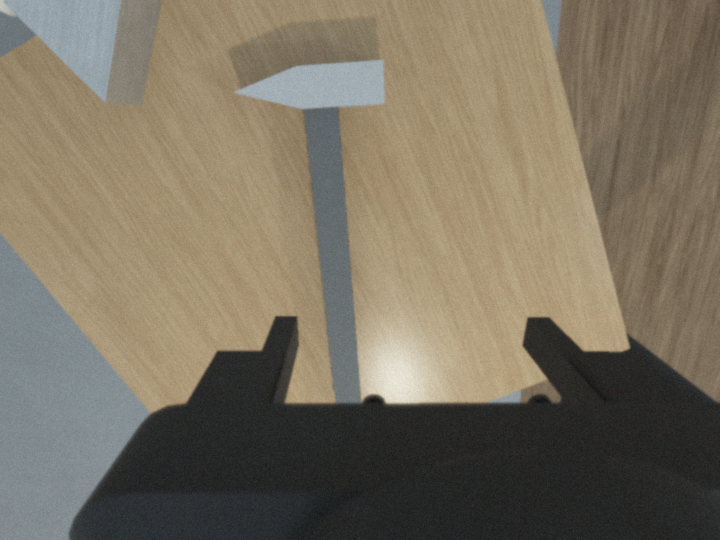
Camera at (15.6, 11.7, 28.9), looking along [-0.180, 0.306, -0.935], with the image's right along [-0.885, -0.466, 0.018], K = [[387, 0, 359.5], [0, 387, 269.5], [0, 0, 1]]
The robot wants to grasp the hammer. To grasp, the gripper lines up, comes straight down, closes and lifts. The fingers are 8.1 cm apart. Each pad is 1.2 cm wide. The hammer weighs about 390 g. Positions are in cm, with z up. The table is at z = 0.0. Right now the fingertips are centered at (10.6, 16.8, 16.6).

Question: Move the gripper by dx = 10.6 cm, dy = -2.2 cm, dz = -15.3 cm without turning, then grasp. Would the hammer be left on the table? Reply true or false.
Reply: true

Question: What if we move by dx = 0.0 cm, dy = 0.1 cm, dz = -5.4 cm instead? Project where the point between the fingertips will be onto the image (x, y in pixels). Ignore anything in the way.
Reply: (394, 275)

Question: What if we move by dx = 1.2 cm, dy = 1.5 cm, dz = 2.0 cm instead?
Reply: (363, 381)
